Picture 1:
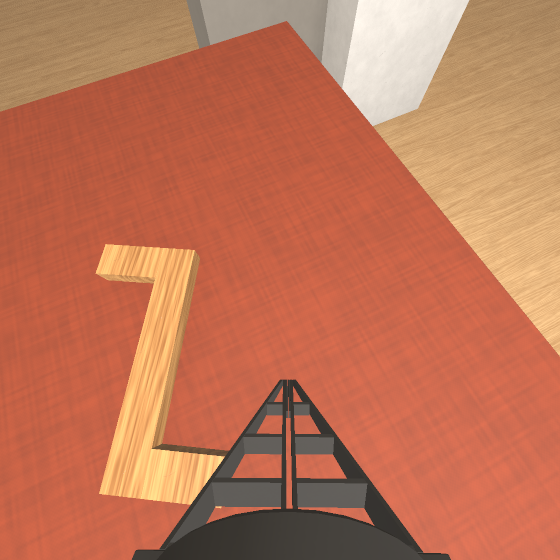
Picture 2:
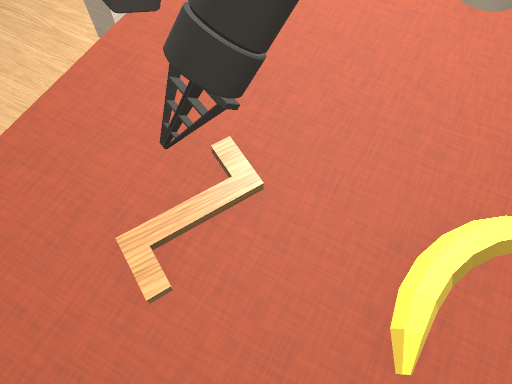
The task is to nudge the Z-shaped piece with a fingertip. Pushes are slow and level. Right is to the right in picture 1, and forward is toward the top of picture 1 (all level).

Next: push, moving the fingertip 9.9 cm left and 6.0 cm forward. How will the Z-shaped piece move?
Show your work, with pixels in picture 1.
The push goes from [287, 382] to [131, 281].
In picture 1, it goes mostly left.
The center of mass is at [158, 355].
The push's line passes above the center of mass.
Pushing left, above the center of mass, turns it counterclockwise.
Answer: It slides, and turns counterclockwise by about 25° (seen from above).

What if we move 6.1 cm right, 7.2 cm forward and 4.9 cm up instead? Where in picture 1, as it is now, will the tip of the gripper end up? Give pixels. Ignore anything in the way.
[416, 219]

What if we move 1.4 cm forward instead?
[287, 355]
